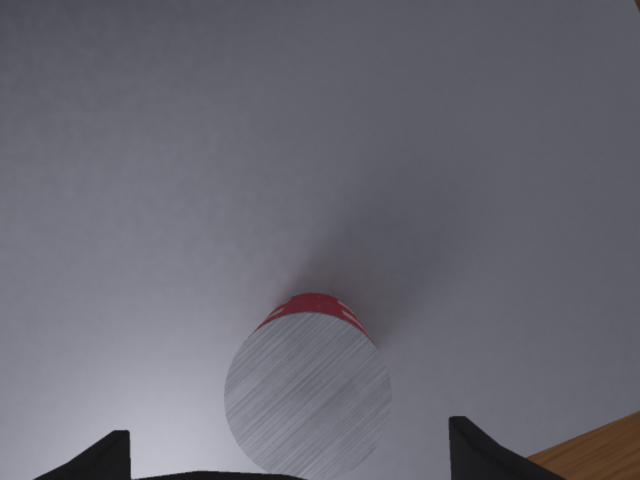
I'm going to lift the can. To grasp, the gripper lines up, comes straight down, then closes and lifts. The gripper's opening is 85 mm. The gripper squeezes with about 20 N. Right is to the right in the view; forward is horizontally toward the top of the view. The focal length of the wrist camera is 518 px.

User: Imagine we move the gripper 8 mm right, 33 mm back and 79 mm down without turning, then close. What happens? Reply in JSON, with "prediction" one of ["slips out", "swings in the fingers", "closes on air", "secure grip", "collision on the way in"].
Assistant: {"prediction": "slips out"}

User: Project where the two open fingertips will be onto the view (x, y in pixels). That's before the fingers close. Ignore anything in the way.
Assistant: (218, 473) and (422, 464)

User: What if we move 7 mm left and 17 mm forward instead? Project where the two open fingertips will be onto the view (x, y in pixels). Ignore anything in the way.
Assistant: (104, 406) and (421, 393)

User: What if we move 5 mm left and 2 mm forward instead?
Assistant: (112, 462) and (431, 449)

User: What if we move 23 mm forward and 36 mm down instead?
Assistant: (170, 358) and (423, 348)
